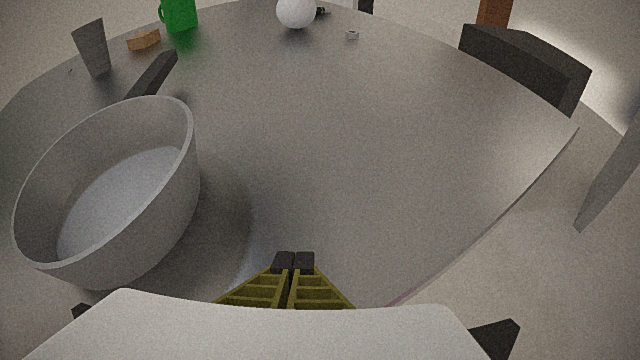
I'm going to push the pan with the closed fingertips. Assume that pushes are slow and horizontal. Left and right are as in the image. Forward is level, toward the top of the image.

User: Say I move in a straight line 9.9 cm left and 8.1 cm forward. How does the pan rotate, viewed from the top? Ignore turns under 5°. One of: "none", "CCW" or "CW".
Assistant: CCW
